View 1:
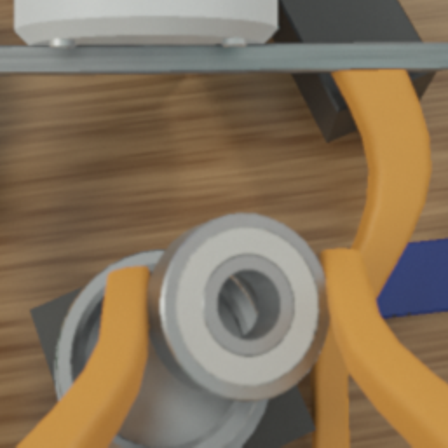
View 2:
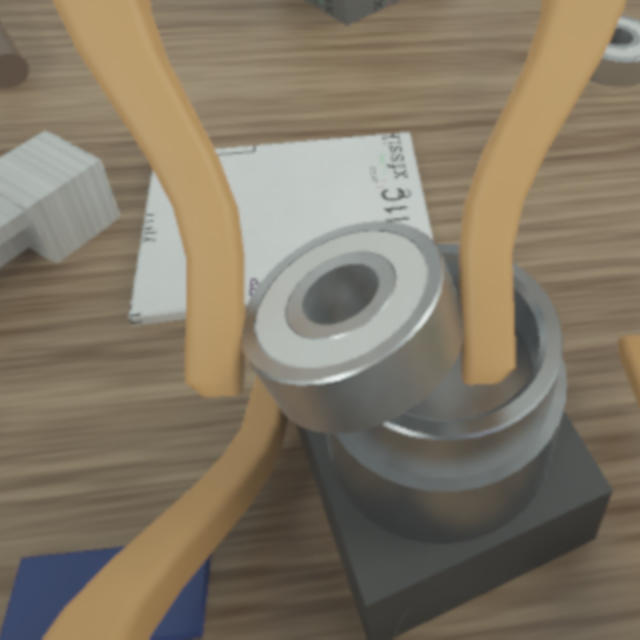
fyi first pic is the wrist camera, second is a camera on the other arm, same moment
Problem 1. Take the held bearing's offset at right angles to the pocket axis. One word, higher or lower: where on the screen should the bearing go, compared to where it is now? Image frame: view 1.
lower
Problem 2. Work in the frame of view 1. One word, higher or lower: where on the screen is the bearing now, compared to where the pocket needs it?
higher
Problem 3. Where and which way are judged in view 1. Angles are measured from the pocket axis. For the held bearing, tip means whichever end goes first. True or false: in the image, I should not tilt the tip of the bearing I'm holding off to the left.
True
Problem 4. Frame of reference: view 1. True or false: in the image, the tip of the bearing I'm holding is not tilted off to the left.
False
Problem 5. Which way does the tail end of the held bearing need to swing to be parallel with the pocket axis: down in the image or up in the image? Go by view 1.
Up
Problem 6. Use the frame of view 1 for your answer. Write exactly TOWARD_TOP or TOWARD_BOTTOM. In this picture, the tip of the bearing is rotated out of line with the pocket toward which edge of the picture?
TOWARD_TOP
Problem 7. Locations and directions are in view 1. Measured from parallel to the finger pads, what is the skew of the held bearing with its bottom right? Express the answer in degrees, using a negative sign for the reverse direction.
-19.8
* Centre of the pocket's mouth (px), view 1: (161, 354)
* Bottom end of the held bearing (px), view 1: (228, 306)
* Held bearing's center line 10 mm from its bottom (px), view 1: (248, 304)
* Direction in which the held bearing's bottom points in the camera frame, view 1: [-0.34, 0.30, 0.89]
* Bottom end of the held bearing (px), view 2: (367, 343)
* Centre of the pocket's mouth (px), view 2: (446, 329)
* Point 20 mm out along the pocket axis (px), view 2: (450, 243)
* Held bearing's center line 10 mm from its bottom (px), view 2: (342, 296)
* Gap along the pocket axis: 6.5 mm
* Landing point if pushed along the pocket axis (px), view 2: (368, 369)
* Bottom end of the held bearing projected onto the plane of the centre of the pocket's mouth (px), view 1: (227, 311)
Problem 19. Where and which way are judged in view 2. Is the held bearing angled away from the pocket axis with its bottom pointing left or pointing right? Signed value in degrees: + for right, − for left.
18.3
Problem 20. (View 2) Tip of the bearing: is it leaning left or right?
Right.
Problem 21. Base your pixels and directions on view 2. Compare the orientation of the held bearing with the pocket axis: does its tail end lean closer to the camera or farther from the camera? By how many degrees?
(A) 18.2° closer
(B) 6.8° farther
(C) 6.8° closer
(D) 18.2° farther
B
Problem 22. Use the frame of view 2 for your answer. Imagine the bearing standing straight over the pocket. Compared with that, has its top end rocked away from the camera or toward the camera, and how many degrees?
Away from the camera, 6.8 degrees.
